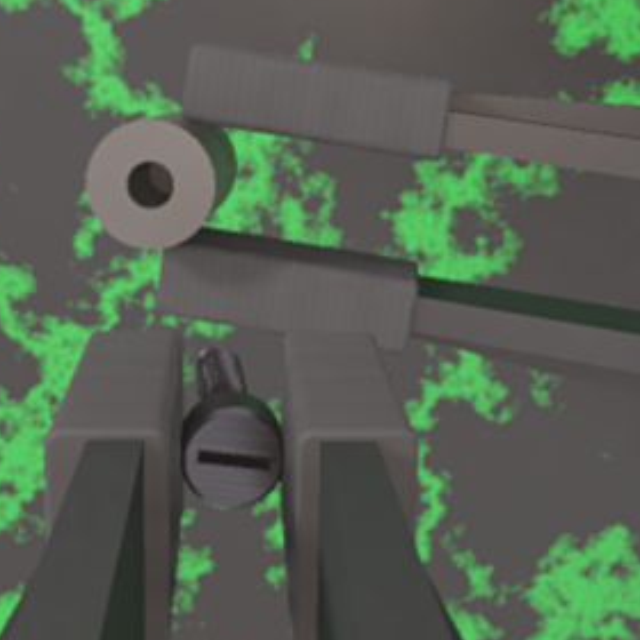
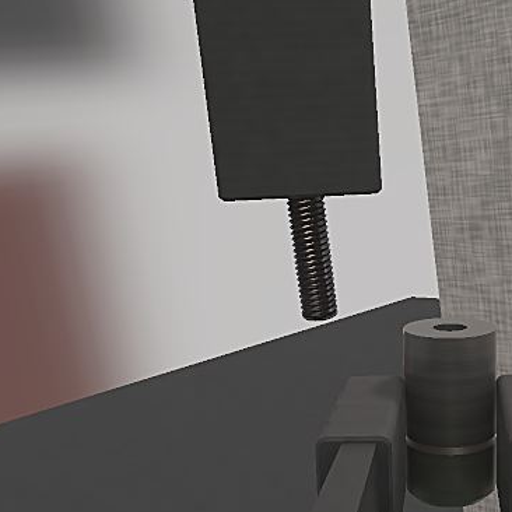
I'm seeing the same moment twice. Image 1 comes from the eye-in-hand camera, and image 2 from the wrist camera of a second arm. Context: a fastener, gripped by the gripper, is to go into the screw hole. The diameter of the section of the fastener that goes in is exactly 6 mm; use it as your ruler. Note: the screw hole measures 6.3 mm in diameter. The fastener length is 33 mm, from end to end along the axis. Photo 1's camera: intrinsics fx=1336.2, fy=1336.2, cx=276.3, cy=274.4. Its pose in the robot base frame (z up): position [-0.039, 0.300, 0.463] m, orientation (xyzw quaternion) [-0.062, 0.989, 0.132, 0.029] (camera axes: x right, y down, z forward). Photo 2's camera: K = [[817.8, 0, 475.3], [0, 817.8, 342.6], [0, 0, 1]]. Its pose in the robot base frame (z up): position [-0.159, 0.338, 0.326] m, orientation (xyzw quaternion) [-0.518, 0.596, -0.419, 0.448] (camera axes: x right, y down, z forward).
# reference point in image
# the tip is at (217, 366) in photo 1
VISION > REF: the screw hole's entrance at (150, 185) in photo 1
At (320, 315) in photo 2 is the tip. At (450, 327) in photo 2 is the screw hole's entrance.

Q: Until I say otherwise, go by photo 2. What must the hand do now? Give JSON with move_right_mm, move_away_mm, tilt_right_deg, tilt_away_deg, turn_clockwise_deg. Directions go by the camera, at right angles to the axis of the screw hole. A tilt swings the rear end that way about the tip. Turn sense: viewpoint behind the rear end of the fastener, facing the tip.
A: {"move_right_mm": 22.3, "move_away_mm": 11.0, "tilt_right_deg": 3, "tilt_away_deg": 10, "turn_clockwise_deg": 0}
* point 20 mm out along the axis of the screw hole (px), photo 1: (122, 201)
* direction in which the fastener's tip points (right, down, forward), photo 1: [-0.09, -0.23, 0.97]
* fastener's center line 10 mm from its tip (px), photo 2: (312, 257)
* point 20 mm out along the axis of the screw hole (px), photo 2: (449, 216)
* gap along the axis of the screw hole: 5.1 mm
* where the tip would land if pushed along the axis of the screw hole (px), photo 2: (321, 344)
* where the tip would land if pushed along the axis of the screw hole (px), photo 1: (222, 357)
